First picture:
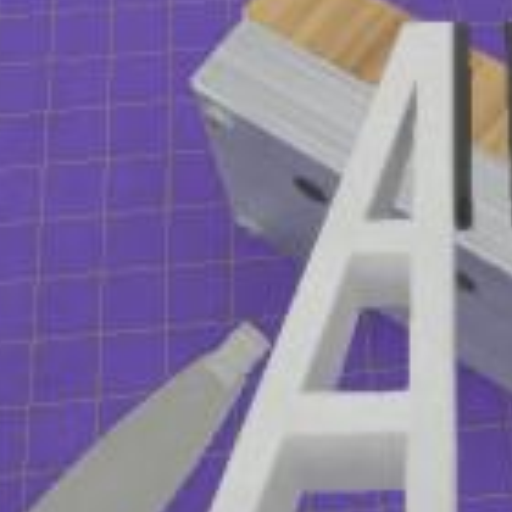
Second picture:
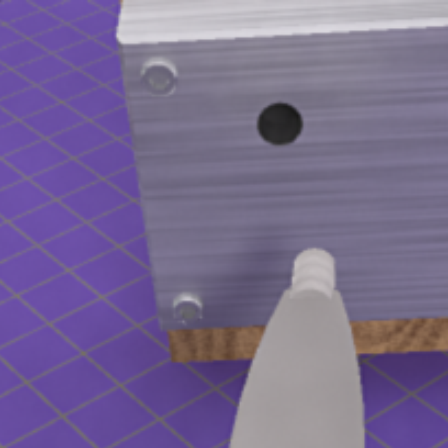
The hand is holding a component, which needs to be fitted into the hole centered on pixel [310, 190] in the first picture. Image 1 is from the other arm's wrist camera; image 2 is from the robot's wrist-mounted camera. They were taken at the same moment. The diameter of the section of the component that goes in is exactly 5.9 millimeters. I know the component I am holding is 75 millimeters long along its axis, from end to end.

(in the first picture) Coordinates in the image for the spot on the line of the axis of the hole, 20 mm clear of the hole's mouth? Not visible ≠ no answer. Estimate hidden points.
[235, 287]

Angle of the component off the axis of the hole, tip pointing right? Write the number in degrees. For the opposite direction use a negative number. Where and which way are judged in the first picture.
5

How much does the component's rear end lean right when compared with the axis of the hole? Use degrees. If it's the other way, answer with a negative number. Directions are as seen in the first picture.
-5

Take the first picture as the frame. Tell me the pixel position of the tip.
[256, 334]

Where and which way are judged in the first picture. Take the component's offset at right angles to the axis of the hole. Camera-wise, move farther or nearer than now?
Nearer

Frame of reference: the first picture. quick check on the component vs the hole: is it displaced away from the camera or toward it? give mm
away from the camera, 8 mm

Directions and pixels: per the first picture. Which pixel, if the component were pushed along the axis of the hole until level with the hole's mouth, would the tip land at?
[335, 228]

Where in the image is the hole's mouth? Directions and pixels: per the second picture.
[279, 124]

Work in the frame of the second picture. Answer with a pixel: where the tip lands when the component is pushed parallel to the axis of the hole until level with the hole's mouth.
[310, 182]

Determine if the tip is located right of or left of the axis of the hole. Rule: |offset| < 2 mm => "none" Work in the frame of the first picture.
right

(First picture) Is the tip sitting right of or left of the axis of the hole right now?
right

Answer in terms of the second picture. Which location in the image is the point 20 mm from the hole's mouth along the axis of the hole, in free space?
[282, 197]

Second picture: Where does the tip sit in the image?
[315, 265]

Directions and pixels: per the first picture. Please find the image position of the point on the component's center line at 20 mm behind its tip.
[169, 431]

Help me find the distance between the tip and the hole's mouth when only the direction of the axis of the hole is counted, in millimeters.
22 mm

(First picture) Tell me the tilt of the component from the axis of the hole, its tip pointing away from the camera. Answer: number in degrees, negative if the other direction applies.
-2

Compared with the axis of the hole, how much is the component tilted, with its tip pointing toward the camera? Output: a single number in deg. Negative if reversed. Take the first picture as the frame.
2

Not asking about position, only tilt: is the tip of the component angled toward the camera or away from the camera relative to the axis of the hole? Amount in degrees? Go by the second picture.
0 degrees
